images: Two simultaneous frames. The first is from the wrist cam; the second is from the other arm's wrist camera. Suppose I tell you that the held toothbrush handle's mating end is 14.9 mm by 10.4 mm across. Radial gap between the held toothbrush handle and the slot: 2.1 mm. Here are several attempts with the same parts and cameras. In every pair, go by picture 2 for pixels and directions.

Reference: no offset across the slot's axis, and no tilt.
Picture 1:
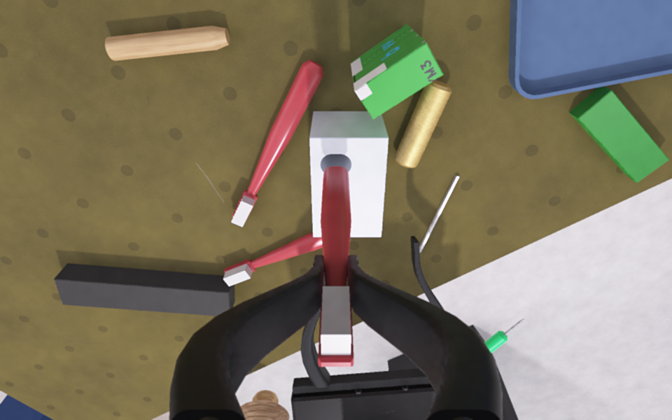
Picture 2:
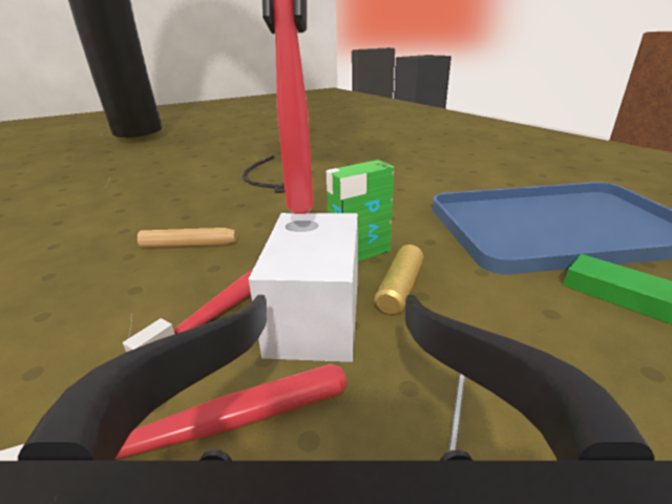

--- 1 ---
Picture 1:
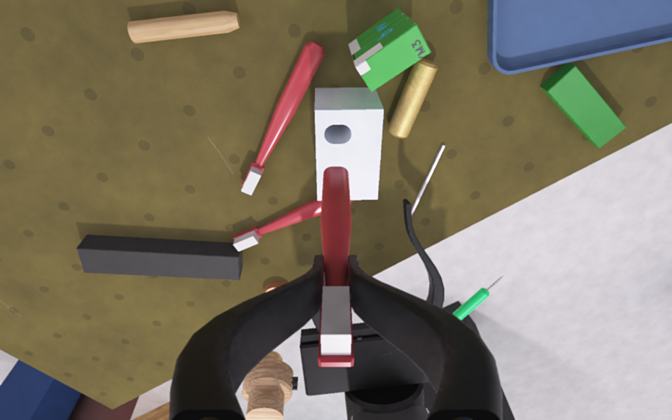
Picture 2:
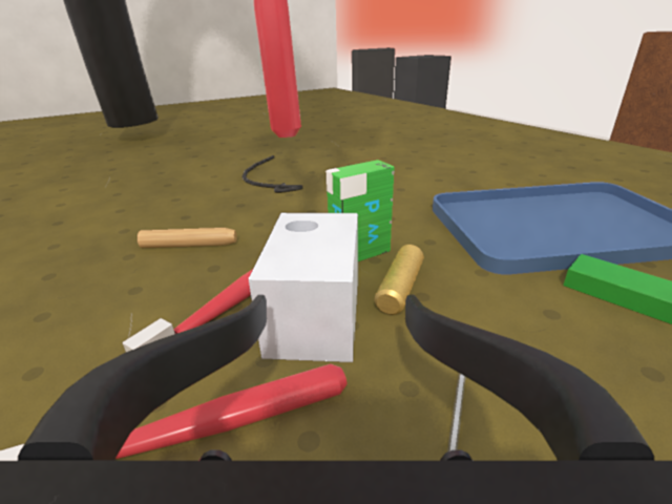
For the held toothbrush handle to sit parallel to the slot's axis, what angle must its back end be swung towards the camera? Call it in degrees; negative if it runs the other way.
2.3
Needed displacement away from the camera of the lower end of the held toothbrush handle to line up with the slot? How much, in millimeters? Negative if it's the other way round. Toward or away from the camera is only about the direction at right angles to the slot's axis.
1
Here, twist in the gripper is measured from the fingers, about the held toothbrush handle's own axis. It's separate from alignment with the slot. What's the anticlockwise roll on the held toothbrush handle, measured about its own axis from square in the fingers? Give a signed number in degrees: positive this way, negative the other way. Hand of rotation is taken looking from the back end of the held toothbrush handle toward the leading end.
0.0
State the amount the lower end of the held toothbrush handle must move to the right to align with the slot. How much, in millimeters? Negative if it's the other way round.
4
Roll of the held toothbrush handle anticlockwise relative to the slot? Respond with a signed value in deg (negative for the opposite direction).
0.0
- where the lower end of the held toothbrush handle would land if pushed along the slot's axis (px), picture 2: (295, 227)

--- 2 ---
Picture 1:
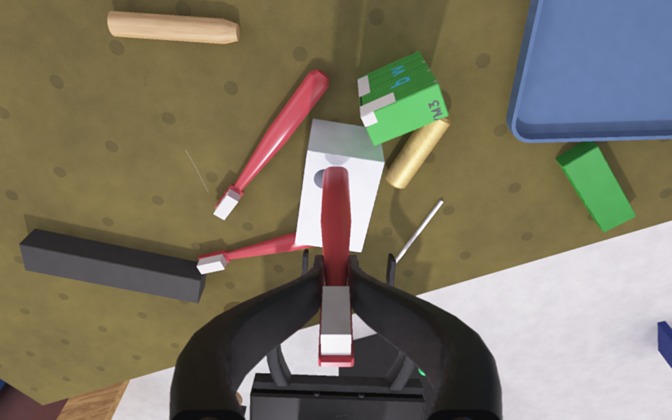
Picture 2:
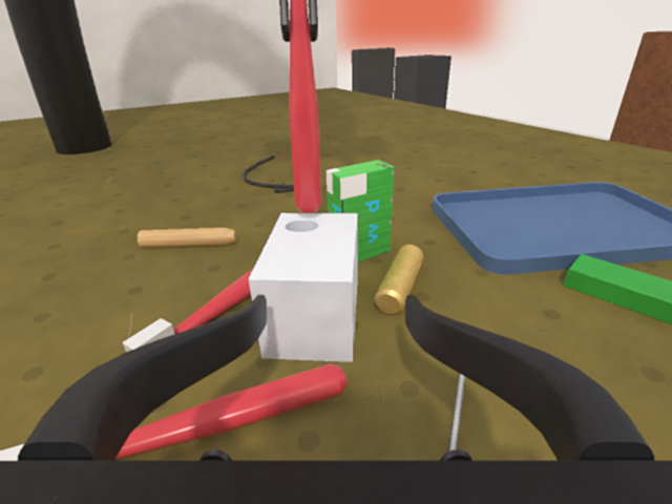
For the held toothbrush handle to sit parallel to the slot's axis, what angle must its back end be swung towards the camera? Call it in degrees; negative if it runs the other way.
3.0
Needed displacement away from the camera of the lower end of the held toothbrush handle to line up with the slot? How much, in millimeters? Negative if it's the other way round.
-9
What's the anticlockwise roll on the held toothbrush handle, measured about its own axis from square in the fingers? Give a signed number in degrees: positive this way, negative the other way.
0.0
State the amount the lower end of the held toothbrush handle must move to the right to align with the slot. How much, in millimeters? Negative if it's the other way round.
-4
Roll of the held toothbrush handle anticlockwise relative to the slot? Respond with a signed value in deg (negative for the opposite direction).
9.2
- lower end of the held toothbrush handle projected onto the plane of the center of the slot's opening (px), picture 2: (309, 218)

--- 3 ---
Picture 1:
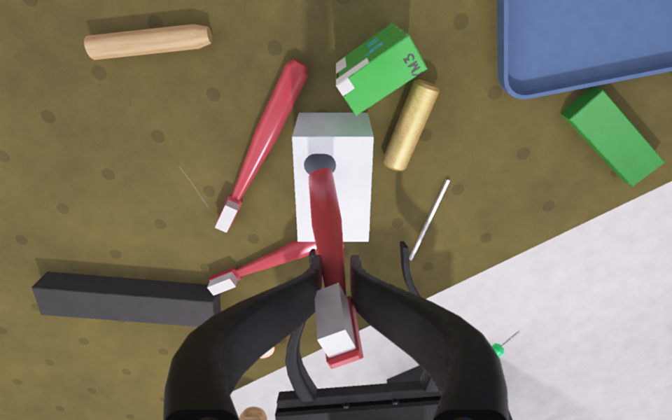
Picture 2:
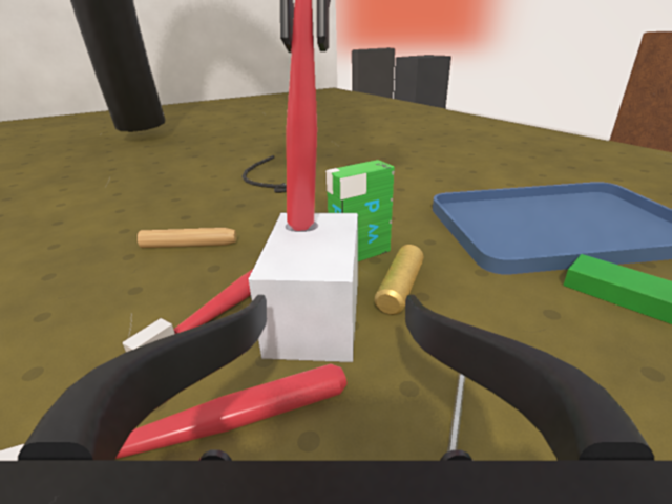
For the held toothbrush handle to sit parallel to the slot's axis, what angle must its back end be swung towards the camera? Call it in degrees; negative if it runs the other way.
-2.4
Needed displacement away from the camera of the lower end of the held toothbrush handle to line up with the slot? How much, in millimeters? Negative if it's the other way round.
5
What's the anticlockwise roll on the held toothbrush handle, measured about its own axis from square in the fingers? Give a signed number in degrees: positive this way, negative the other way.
22.1
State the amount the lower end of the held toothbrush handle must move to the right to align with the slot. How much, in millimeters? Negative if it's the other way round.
1
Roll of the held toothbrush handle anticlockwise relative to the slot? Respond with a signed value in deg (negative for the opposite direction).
22.2
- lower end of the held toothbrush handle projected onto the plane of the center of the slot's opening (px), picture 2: (300, 230)

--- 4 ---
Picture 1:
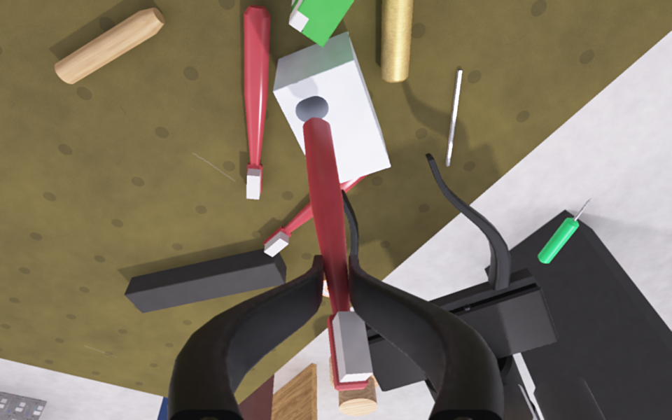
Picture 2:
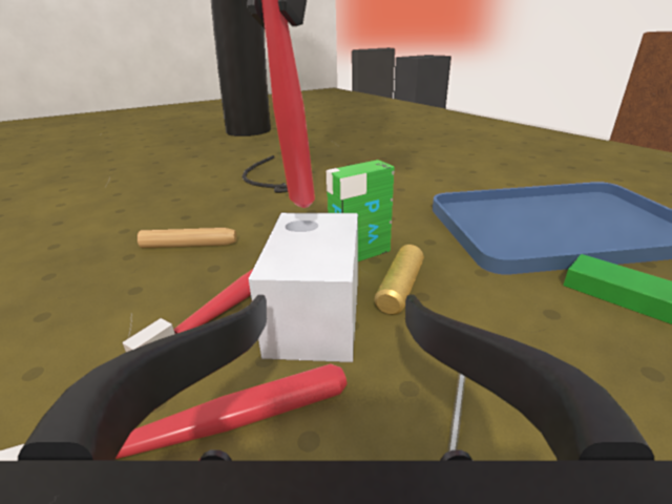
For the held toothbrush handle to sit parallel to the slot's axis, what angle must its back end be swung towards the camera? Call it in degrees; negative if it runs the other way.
-14.0
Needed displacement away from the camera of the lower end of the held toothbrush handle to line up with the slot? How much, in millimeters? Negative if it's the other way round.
1
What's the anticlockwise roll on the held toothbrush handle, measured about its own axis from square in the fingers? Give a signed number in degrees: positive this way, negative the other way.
-12.9
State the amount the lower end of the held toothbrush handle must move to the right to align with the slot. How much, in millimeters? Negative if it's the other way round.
-2
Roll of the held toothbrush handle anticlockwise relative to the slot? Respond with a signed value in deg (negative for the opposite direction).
-32.2
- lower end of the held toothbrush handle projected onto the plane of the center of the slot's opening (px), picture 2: (304, 226)
